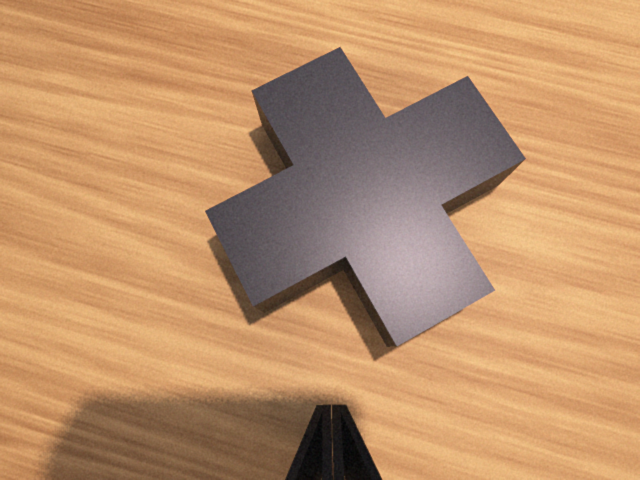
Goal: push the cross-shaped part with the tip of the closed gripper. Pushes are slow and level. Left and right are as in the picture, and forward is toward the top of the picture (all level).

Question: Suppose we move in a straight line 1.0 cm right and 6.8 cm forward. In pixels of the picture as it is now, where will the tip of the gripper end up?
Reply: (369, 160)

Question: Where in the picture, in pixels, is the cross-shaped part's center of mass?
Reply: (363, 197)

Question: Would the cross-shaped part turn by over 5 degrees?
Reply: No
